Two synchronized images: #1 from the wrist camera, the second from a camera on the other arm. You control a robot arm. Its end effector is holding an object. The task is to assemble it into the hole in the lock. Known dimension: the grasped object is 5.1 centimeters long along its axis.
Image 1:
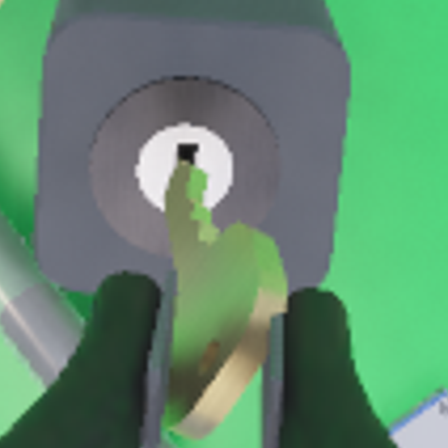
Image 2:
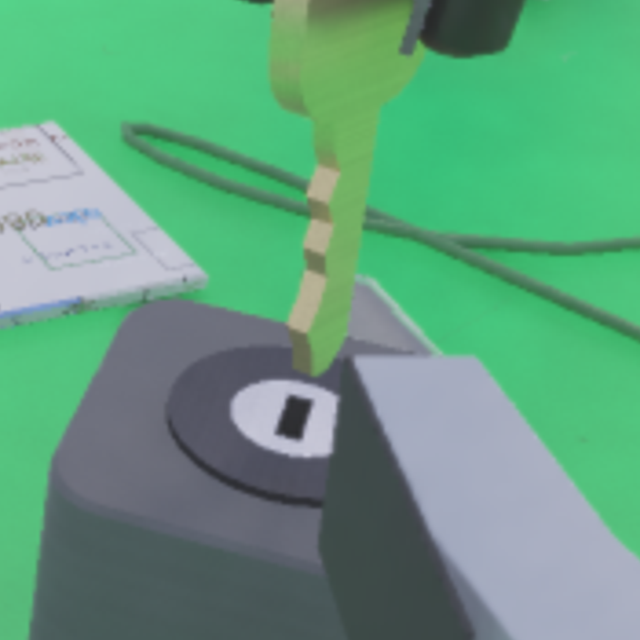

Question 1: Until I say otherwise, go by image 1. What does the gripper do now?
Tilt the object's rear end 5 degrees left and 7 degrees towards the camera, pivoting on its tip. Roll it 27 degrees counterclockwise, as seen from its rear end. Shift the object 3.7 mm away from the camera. Then slide it straight in.
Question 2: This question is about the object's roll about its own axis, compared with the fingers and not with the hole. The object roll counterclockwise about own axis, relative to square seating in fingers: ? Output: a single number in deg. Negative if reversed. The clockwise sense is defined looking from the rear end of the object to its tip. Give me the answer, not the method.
-28
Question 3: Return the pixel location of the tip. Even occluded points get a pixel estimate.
[183, 169]
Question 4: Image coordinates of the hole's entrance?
[185, 170]
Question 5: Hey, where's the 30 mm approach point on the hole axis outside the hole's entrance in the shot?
[188, 256]
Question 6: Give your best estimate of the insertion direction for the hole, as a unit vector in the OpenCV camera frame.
[-0.04, -0.25, 0.97]
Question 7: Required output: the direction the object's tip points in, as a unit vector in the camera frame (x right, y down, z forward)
[-0.13, -0.35, 0.93]
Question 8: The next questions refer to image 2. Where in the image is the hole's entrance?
[294, 417]
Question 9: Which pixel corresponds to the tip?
[310, 369]
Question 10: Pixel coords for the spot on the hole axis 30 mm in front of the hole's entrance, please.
[351, 177]
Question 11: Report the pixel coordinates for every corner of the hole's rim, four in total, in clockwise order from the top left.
[287, 393], [314, 400], [301, 442], [273, 435]
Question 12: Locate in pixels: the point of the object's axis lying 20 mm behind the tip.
[334, 191]
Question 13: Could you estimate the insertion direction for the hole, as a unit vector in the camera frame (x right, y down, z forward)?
[-0.06, 0.77, 0.64]
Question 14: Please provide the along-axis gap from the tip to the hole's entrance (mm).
9.1
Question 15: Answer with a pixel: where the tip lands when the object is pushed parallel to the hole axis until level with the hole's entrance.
[293, 437]
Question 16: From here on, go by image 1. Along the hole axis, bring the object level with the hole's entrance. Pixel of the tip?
[183, 146]
